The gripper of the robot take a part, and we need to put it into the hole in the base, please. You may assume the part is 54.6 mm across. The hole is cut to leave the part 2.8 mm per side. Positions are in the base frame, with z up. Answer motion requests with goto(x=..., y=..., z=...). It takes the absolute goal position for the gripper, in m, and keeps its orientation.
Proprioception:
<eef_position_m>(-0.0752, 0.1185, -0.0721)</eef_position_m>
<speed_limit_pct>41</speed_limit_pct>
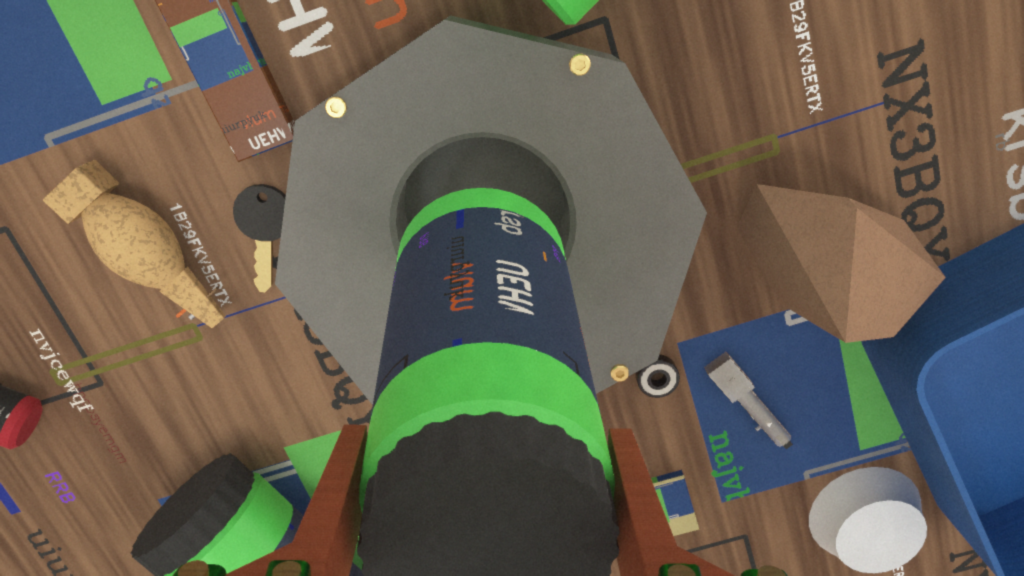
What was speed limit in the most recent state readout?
41%

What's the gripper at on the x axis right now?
-0.0752

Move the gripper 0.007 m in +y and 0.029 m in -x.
goto(x=-0.1042, y=0.1255, z=-0.0721)
